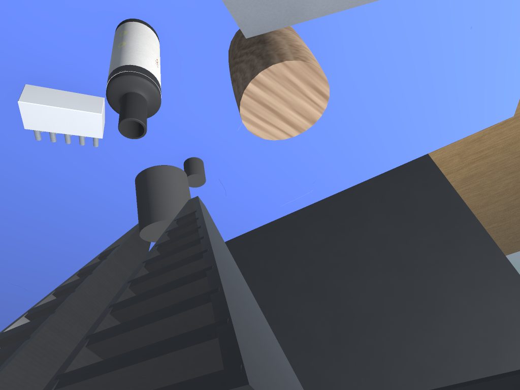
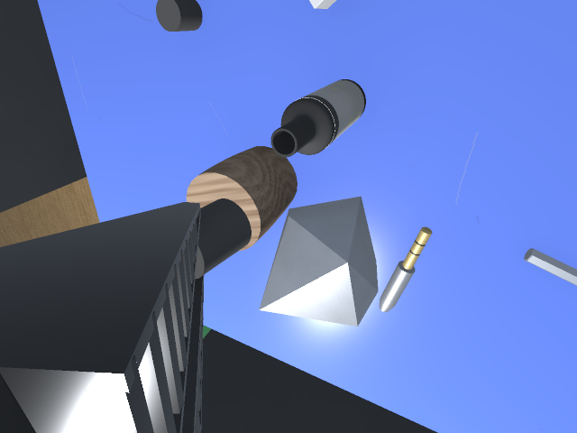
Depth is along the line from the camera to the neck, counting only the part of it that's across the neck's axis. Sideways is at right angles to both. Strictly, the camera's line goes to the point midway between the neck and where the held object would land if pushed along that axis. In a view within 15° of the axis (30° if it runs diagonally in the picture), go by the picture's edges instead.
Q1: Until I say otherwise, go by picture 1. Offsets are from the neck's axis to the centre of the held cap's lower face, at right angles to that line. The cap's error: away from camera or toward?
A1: Toward the camera.

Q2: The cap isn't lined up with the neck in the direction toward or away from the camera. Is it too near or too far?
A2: Too near

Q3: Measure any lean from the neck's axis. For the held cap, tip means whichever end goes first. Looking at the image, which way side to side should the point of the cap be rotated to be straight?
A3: Right

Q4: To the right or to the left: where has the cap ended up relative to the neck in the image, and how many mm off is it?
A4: To the right, 10.3 mm

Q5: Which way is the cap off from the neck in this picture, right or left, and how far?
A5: Right, 10.3 mm

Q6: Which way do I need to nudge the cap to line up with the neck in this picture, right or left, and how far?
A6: Left, 10.3 mm

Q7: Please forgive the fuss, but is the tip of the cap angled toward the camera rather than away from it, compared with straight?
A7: Yes

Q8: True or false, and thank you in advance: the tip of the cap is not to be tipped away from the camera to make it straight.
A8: False
